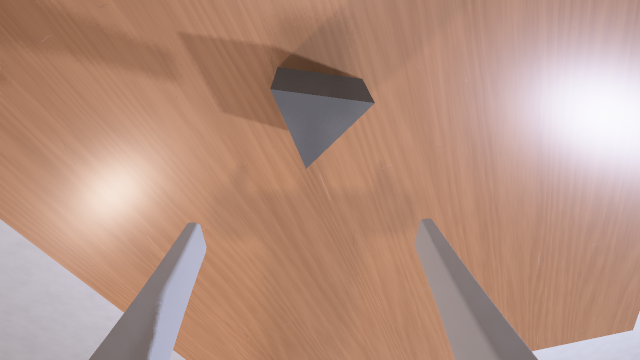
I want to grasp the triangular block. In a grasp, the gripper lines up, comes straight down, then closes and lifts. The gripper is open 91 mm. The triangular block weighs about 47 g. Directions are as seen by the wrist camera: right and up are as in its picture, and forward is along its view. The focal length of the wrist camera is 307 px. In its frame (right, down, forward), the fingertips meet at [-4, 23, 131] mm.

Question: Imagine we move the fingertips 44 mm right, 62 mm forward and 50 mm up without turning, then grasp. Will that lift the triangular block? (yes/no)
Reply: no

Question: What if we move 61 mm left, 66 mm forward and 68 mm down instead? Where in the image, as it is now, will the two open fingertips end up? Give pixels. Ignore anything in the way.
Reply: [147, 323] and [290, 319]

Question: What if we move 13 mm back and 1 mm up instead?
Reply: [191, 238] and [428, 234]

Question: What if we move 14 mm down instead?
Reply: [203, 269] and [417, 264]

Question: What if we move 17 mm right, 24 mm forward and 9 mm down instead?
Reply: [256, 244] and [435, 240]

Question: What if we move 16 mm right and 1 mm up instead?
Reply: [240, 233] and [453, 229]

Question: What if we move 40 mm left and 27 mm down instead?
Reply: [108, 300] and [324, 295]

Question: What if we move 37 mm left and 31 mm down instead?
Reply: [116, 308] and [331, 303]

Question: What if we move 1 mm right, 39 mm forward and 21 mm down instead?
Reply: [231, 261] and [396, 258]
